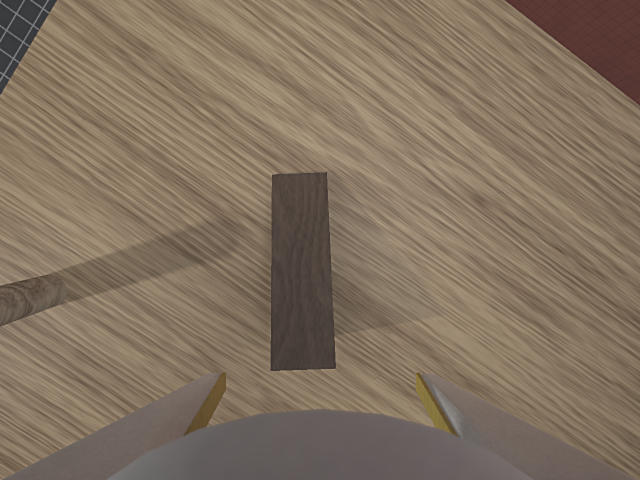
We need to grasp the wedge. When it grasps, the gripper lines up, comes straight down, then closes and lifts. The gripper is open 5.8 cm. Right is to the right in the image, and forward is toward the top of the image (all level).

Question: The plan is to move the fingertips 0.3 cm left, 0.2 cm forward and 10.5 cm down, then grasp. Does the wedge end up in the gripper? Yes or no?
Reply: Yes

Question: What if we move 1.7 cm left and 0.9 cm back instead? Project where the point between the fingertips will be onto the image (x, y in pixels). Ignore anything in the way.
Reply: (265, 409)

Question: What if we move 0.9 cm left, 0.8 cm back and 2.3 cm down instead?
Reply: (296, 369)
